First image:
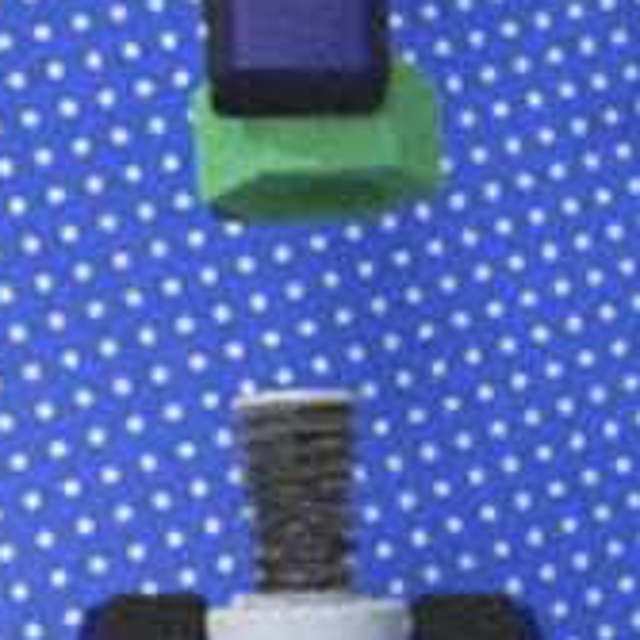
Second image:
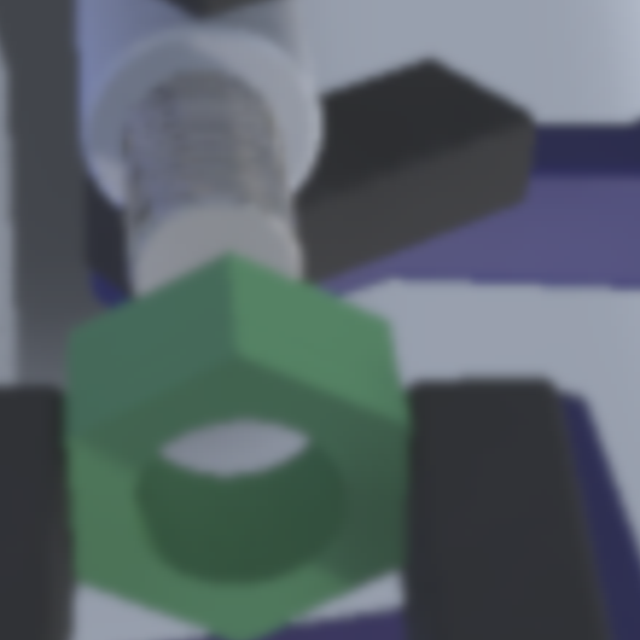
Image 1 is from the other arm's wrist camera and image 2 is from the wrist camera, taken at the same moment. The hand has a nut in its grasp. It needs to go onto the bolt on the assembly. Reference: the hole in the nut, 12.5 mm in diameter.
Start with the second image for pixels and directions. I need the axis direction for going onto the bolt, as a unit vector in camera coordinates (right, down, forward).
[-0.06, -0.58, 0.82]
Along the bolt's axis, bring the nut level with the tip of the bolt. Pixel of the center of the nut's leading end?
[213, 233]
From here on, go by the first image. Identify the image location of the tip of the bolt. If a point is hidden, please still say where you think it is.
[296, 398]
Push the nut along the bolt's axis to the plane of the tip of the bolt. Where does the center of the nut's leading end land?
[332, 396]
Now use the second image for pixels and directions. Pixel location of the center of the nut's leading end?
[230, 395]
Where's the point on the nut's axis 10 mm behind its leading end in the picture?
[239, 503]
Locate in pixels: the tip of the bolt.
[215, 273]
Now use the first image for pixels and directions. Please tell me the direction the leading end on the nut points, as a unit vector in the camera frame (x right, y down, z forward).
[0.07, 1.00, -0.05]
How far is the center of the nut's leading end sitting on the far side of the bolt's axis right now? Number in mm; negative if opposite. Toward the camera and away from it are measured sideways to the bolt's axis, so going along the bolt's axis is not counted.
0
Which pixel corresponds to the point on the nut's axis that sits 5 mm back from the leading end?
[319, 143]
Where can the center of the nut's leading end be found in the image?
[323, 198]
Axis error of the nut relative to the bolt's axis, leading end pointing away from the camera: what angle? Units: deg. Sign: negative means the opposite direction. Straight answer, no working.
-1
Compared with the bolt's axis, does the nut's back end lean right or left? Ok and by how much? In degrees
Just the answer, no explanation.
left, 1°
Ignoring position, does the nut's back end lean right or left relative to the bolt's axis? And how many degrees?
left, 1°
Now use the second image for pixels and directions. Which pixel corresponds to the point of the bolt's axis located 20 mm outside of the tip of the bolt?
[234, 458]
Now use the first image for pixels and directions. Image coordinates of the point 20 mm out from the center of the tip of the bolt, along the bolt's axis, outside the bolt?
[285, 176]
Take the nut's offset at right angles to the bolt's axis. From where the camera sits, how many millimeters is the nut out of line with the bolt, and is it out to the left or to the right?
3 mm, to the right
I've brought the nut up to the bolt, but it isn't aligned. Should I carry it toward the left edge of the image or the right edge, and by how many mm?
The left edge, 3 mm
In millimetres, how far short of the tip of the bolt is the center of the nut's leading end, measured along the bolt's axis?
18 mm
